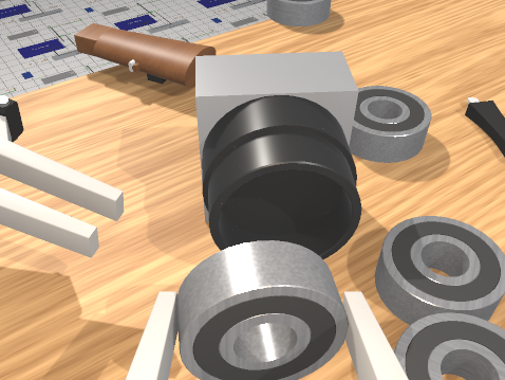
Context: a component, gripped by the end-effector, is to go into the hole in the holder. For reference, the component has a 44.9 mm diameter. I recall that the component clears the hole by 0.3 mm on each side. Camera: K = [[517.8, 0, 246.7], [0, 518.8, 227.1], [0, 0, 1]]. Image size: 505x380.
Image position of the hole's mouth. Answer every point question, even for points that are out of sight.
(285, 222)
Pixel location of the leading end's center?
(255, 298)
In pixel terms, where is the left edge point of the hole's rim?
(219, 231)
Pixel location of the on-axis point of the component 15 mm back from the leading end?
(265, 341)
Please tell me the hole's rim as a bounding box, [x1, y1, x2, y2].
[219, 170, 352, 265]
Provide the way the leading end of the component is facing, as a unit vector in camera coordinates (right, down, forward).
[-0.15, -0.66, 0.73]
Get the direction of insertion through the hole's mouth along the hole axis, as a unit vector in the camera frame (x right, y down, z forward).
[-0.07, -0.71, 0.70]
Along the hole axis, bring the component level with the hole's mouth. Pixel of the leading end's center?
(247, 213)
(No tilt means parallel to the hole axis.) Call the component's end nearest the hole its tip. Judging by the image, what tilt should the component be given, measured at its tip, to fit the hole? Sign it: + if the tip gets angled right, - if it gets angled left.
5°
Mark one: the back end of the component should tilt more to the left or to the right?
left
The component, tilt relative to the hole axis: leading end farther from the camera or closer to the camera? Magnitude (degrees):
farther, 3°
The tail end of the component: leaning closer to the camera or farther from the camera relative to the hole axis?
closer
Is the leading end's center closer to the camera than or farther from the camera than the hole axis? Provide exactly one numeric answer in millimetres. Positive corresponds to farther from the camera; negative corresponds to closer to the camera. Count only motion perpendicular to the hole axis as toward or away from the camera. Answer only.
-6.7
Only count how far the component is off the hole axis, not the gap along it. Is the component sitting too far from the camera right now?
No
